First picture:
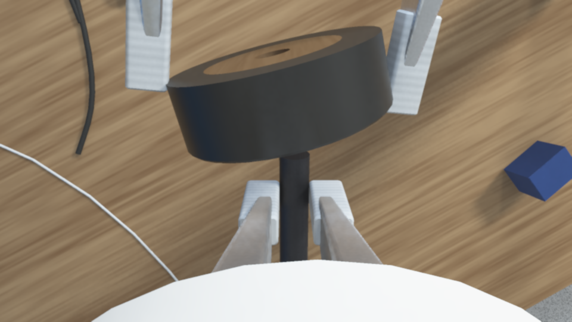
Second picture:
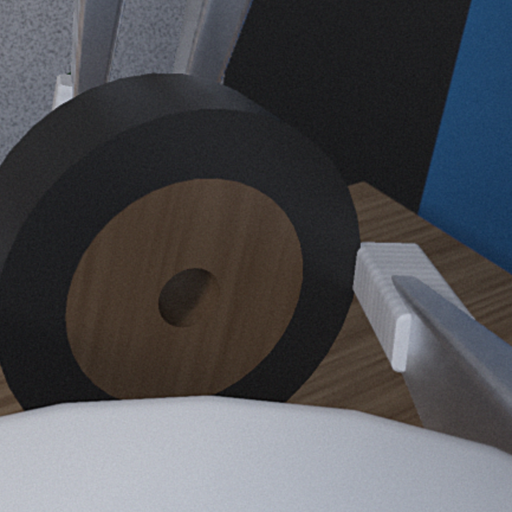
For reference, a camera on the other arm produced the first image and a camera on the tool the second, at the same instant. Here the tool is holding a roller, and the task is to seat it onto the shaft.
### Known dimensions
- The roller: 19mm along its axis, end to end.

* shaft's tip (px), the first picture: [294, 154]
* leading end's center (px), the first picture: [288, 121]
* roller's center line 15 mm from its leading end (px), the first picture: [275, 68]
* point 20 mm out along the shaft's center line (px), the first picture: [295, 88]
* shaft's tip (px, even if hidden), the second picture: [118, 250]
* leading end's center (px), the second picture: [144, 242]
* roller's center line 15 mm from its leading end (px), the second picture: [179, 285]
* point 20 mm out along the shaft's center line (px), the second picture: [131, 301]
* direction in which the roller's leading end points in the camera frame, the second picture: [-0.34, -0.38, 0.86]
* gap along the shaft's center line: 12.4 mm
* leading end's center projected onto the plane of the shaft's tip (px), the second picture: [135, 215]
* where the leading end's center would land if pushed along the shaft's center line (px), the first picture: [288, 162]

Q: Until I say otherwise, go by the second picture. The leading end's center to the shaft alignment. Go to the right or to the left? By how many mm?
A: left, 4.6 mm

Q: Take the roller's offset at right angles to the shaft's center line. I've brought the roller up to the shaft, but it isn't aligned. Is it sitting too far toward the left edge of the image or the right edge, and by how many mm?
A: The right edge, 4.6 mm

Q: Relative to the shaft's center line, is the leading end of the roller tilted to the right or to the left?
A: left

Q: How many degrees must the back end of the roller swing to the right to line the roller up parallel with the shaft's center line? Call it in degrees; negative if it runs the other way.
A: -12

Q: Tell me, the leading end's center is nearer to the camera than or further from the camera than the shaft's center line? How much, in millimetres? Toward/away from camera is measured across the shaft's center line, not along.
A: nearer, 5.6 mm

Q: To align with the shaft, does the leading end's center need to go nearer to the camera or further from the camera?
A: further

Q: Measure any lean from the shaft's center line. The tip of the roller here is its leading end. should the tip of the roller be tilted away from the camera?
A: yes

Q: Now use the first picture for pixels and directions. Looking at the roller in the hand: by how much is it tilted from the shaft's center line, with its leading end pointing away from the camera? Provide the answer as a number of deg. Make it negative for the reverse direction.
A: -1
